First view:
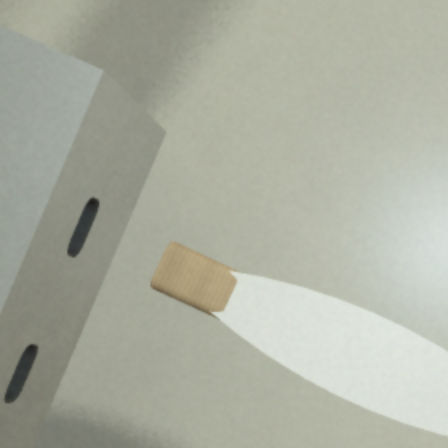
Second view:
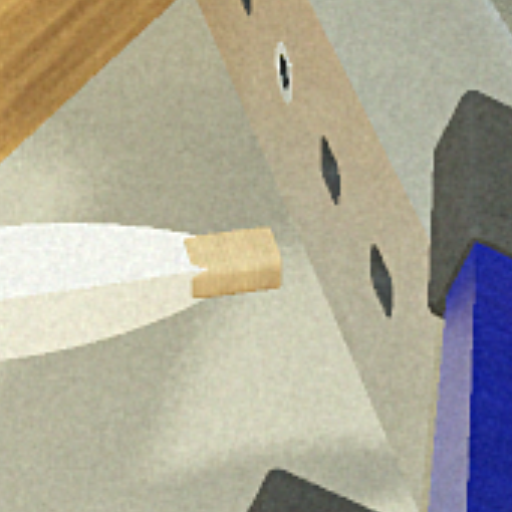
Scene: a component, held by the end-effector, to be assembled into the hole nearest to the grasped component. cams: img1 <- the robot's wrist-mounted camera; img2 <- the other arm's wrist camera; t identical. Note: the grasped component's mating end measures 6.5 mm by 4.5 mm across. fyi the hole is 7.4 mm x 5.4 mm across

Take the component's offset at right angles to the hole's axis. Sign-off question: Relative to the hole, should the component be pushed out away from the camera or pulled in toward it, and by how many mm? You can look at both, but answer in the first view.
Out away from the camera, 5.3 mm

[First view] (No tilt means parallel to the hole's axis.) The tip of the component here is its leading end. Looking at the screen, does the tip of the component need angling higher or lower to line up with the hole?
Lower

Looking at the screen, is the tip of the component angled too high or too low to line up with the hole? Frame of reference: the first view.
Too high

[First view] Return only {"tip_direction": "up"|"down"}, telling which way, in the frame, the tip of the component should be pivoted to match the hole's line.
{"tip_direction": "down"}
